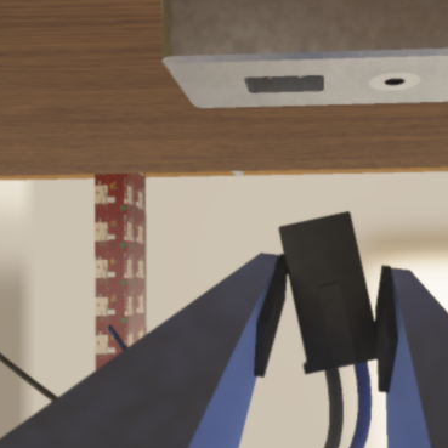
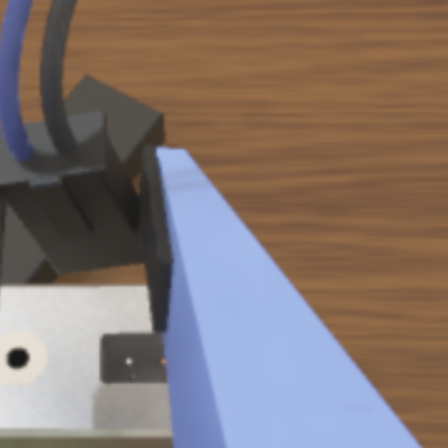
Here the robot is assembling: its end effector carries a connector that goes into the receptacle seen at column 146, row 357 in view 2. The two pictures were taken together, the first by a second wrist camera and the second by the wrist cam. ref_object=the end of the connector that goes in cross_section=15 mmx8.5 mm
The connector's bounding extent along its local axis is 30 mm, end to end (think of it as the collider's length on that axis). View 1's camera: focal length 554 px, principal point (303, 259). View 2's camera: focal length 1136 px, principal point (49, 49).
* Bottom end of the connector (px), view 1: (314, 222)
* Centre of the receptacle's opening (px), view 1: (285, 84)
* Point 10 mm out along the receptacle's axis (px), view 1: (286, 134)
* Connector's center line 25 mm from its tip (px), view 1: (340, 340)
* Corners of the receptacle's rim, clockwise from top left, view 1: (243, 77), (324, 75), (324, 91), (249, 93)
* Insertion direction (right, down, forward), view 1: [-0.02, -1.00, 0.04]
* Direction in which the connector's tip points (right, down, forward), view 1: [-0.21, -0.97, 0.11]
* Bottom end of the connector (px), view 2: (103, 244)
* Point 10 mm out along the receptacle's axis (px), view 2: (143, 331)
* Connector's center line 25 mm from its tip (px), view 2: (55, 166)
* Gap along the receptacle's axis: 27.0 mm
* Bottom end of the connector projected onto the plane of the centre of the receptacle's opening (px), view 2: (114, 322)
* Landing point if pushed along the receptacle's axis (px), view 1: (312, 94)

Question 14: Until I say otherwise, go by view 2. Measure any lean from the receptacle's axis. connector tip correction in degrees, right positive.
-12

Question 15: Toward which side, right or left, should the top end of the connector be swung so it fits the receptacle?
right

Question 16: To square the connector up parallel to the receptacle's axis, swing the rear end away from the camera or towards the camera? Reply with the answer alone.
Away

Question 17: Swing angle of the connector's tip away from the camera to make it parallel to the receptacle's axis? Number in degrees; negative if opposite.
-3

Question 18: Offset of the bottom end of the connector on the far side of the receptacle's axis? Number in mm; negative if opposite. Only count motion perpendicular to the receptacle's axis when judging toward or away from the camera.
7.0

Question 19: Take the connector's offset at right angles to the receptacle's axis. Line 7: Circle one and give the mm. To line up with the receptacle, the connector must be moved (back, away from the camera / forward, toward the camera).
Forward, toward the camera, 7.0 mm
